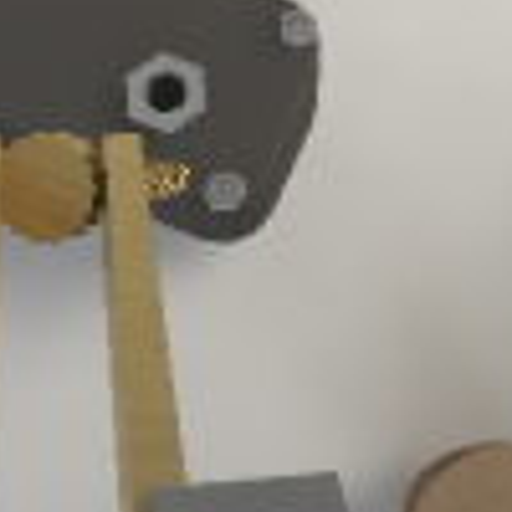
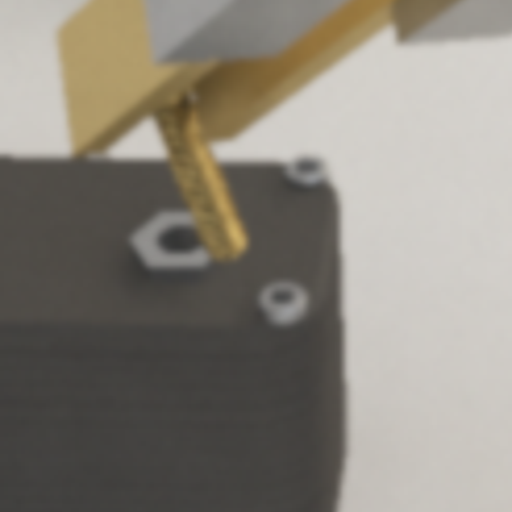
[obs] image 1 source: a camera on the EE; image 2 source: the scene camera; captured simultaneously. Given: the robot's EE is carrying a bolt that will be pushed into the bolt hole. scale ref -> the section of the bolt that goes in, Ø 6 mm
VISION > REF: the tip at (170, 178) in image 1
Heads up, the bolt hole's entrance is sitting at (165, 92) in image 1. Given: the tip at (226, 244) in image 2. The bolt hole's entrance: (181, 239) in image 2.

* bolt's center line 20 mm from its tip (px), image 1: (118, 182)
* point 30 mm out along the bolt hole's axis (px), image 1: (144, 44)
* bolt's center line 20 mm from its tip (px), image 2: (190, 154)
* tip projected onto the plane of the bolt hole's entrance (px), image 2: (229, 303)
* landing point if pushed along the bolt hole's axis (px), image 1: (176, 188)
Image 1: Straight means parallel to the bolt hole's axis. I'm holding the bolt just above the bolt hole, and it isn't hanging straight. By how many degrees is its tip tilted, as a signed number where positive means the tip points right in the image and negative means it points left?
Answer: 16°
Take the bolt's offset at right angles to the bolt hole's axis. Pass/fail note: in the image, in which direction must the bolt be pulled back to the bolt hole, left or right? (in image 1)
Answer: Left
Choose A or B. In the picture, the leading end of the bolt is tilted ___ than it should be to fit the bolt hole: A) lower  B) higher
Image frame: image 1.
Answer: B
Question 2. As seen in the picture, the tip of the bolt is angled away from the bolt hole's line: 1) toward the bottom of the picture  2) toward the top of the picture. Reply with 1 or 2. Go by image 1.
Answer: 2
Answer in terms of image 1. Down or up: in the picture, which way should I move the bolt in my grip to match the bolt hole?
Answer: up
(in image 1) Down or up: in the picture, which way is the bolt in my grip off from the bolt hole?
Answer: down
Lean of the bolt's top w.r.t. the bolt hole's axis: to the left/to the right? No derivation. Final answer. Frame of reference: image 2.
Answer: left
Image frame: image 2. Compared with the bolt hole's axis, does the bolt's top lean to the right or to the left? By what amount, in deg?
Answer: 12 degrees left
